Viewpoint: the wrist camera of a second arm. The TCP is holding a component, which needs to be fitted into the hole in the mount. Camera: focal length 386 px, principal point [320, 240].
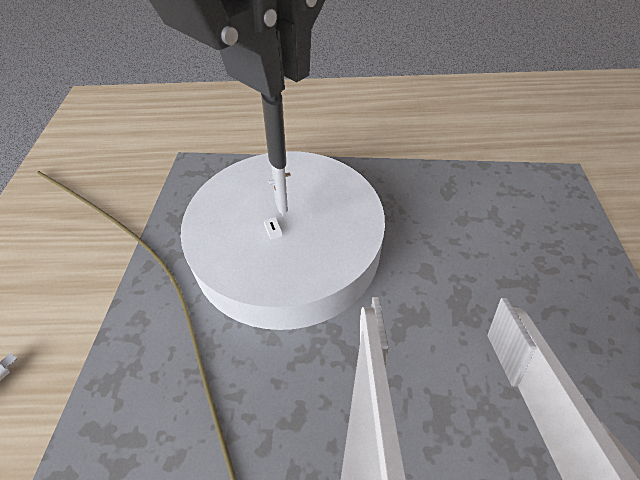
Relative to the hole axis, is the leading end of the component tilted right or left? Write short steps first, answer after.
Leading end at [282, 213]
50 mm back along its center line: [275, 135]
If it were straight, that would be at [271, 135]
The difference has a component of 4.0 px right
At about 2.34 px/mm, that's 4.0 / 2.34 = 1.7 mm
Its back end leans asin(1.7 / 50) = 2° that way, so its leading end points left
Final answer: Left
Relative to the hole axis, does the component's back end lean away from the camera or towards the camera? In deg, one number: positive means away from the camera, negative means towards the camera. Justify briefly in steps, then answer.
Leading end at [282, 213]
50 mm back along its center line: [275, 135]
If it were straight, that would be at [271, 135]
The difference has a component of 0.9 px towards the camera
At about 1.45 px/mm, that's 0.9 / 1.45 = 0.6 mm
Its back end leans asin(0.6 / 50) = 1° that way, so its leading end points away from the camera
Final answer: -1
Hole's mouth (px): [272, 226]
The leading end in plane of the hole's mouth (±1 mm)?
No
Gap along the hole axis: 10.4 mm
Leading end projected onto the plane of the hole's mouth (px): [283, 225]
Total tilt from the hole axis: 2 deg
